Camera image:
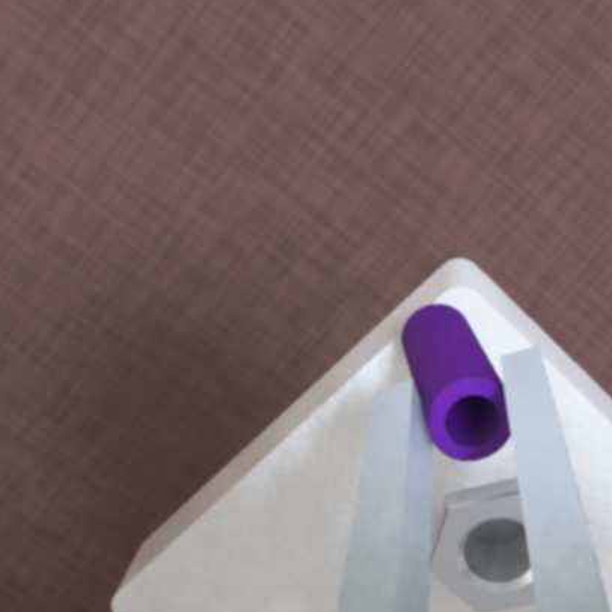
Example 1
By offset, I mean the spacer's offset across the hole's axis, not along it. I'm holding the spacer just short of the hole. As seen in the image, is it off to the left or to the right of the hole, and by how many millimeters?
To the left, 9 mm
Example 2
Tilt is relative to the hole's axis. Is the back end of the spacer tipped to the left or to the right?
right
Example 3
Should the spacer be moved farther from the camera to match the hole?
Yes
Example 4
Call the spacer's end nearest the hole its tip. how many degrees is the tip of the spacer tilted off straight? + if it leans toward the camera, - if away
-3°
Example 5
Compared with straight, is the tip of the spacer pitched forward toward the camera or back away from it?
The tip is pitched back away from the camera.
